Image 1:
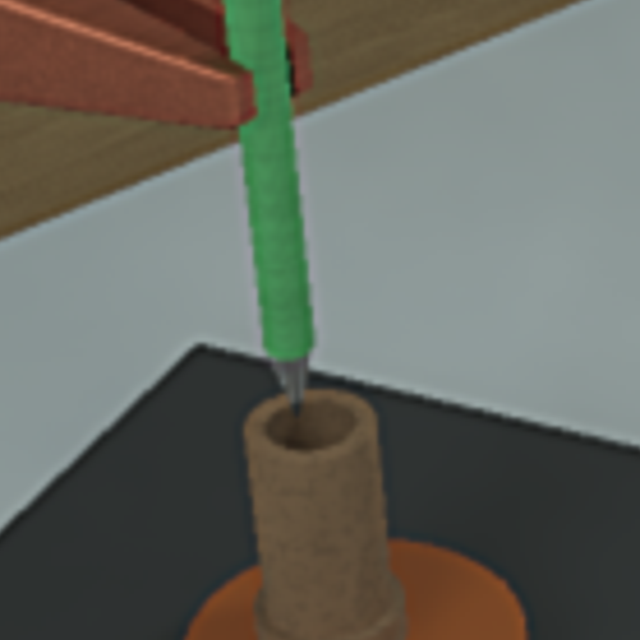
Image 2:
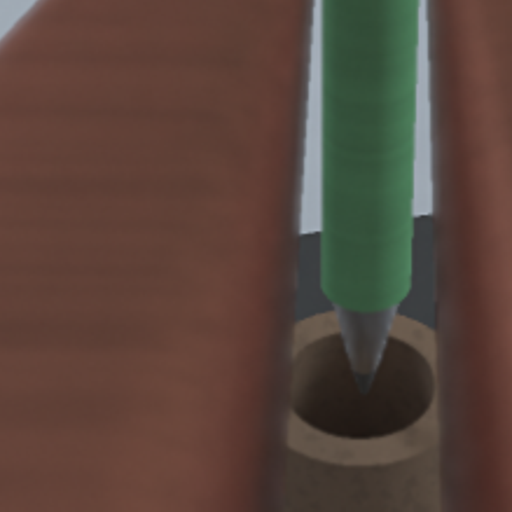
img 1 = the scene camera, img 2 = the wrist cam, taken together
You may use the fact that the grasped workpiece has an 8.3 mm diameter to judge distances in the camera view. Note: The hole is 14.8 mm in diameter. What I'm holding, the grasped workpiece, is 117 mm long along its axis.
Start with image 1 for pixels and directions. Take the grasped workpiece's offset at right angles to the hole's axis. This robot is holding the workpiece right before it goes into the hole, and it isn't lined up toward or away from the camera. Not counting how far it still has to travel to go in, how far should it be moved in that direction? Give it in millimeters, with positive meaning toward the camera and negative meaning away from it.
+1.5 mm
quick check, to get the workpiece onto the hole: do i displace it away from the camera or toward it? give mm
toward the camera, 1.5 mm
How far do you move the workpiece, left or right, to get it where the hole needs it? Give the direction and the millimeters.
1.9 mm right
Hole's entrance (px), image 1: (310, 425)
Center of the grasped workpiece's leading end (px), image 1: (297, 415)
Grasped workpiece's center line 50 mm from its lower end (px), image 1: (267, 139)
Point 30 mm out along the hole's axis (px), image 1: (293, 263)
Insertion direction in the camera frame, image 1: [0.03, 0.82, 0.57]
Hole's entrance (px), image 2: (359, 383)
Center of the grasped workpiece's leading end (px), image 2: (364, 391)
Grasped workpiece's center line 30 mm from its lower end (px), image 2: (368, 131)
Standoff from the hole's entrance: 1.2 mm
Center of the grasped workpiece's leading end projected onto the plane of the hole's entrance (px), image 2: (363, 400)
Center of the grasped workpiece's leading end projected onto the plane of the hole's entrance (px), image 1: (298, 421)
